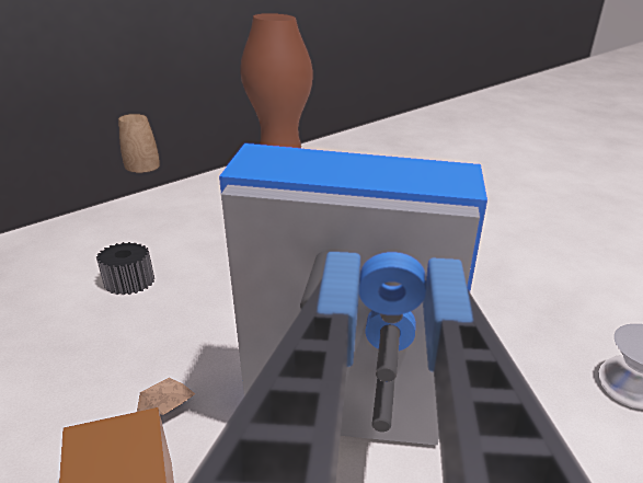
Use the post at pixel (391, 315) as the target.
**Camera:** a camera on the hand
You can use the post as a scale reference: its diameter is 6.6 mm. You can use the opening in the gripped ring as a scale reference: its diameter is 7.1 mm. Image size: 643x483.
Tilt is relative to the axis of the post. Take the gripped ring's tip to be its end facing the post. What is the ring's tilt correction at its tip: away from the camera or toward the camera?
The tip needs 10° away from the camera.
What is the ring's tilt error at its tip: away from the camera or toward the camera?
The tip is off by 10° toward the camera.
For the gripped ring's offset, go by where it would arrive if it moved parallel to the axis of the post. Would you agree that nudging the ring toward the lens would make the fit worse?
Yes
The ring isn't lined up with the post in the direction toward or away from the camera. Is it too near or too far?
Too near
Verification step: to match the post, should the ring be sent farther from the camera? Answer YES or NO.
YES
